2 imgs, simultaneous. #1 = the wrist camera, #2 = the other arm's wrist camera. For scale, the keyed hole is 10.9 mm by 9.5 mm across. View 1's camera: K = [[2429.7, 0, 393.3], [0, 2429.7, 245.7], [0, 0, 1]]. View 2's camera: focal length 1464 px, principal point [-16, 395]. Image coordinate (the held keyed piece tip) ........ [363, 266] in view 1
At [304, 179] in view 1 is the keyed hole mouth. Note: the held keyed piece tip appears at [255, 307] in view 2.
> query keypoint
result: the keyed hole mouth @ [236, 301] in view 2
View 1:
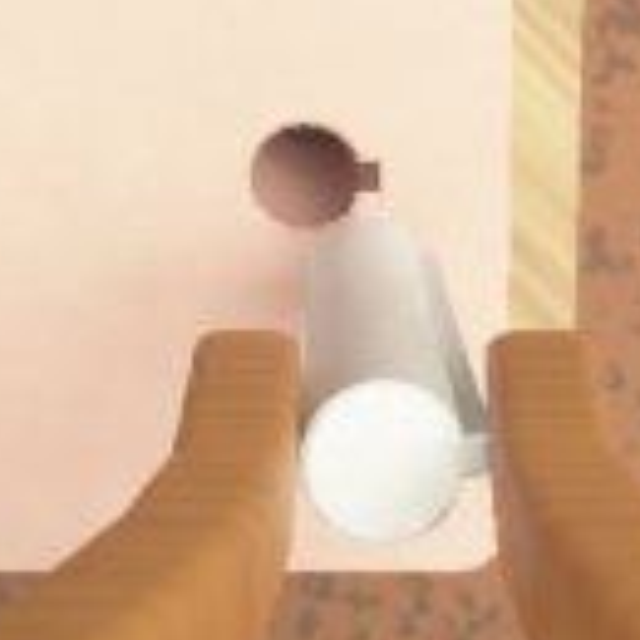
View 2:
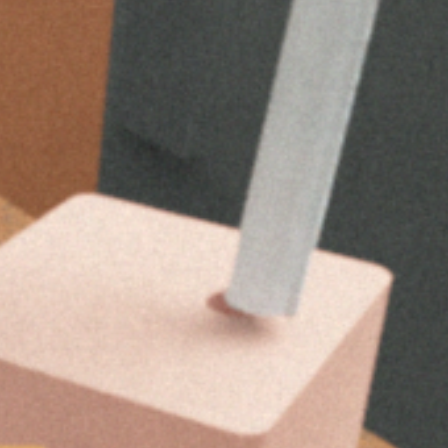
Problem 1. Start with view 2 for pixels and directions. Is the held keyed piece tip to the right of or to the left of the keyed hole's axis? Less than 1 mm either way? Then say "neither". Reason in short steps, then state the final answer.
Tip at [255, 307], keyed hole at [236, 301]
Gap along the axis ≈ 3.3 mm
Pushed straight in, it lands at [252, 326]
Its miss has a component of 18.9 px right
Scale that way ≈ 6.79 px/mm
Offset = 18.9 / 6.79 = 2.8 mm
So: right
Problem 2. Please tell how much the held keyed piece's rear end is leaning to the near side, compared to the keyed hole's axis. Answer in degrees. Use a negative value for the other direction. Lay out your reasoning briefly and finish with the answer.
If it were straight, the held keyed piece would be seen about 65° from end-on
It's seen about 74° from end-on
Its rear end leans 74 - 65 = 9° to the far side, so its tip points to the near side
So: -9
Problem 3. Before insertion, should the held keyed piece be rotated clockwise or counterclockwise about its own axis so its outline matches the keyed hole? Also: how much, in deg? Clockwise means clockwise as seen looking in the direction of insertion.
5° clockwise
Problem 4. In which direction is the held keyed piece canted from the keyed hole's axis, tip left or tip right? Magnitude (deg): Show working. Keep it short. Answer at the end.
Tip at [255, 307]
30 mm back along its center line: [304, 103]
If it were straight, that would be at [286, 108]
The difference has a component of 17.7 px right
At about 7.42 px/mm, that's 17.7 / 7.42 = 2.4 mm
Its rear end leans asin(2.4 / 30) = 5° that way, so its tip points left
So: 5° left
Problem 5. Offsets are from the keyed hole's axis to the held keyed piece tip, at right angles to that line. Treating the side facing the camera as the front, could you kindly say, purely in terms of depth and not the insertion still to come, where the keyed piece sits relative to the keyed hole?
In front of it
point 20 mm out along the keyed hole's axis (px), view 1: [295, 254]
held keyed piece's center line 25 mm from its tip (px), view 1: [368, 316]
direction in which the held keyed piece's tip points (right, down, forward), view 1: [-0.03, -0.14, 0.99]
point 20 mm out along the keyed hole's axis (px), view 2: [255, 177]
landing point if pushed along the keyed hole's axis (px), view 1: [363, 253]
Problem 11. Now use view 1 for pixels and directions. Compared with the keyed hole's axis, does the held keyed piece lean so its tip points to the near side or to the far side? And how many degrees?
10° to the far side
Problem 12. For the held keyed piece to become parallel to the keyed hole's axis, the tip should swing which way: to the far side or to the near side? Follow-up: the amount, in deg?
10° to the near side
